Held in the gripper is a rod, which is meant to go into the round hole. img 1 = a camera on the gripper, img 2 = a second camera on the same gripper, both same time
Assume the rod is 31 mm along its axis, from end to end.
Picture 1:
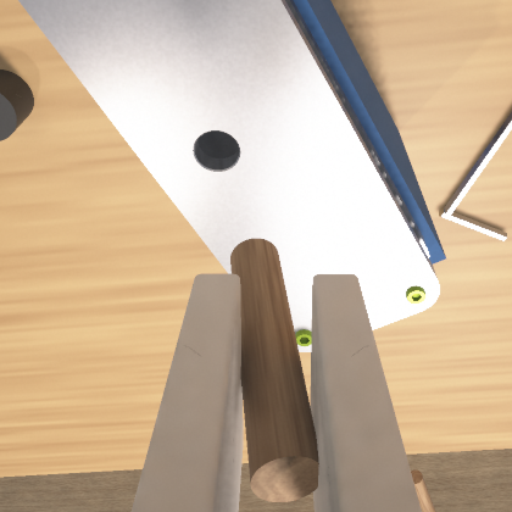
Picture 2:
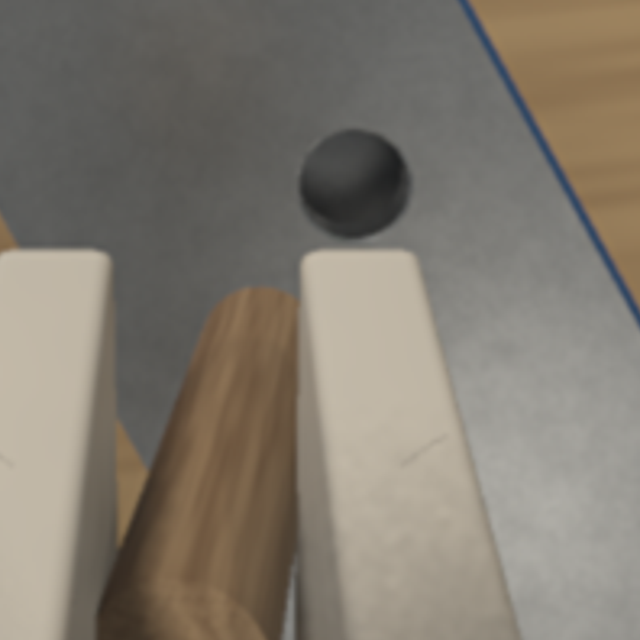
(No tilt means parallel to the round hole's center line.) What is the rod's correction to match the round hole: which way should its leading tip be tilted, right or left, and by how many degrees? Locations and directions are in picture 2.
Left, 8 degrees
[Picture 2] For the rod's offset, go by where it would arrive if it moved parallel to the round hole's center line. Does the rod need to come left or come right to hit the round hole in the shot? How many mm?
Right, 9 mm
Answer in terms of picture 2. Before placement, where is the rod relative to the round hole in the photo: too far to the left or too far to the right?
It's too far to the left.
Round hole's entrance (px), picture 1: (216, 151)
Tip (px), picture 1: (254, 257)
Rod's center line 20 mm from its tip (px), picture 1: (272, 380)
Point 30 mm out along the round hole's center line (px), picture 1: (193, 257)
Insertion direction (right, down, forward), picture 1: [0.02, -0.46, 0.89]
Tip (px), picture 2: (262, 347)
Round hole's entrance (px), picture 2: (354, 185)
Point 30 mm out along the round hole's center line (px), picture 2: (418, 321)
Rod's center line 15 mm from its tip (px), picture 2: (230, 469)
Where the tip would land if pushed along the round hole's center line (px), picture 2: (239, 198)
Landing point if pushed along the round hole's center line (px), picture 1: (263, 147)
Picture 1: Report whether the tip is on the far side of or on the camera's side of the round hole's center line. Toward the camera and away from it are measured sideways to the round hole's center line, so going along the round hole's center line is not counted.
Camera's side
